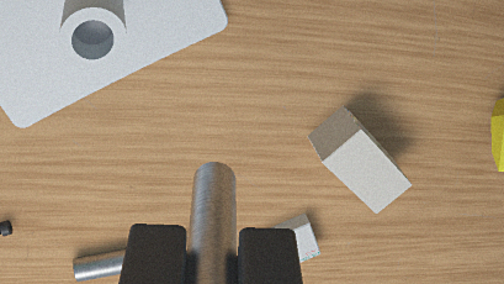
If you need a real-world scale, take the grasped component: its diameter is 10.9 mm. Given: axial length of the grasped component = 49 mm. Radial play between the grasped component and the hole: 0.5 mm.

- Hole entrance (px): (92, 40)
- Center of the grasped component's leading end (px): (214, 180)
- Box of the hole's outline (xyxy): [71, 20, 114, 59]
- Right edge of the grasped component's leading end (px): (235, 178)
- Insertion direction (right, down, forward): [-0.24, -0.62, 0.75]
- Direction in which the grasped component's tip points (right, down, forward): [-0.05, -0.57, 0.82]
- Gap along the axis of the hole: 32.4 mm
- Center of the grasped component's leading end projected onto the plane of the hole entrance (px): (195, 117)

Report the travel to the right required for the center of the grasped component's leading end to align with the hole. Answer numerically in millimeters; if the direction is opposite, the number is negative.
-25.4

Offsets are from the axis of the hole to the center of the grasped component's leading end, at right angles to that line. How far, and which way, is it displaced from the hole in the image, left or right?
25.4 mm right

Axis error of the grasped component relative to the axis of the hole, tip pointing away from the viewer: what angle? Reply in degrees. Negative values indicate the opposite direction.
+5

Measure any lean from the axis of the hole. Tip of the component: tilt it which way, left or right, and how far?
11° to the left

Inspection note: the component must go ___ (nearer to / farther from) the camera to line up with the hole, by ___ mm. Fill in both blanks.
Nearer to, 30.6 mm
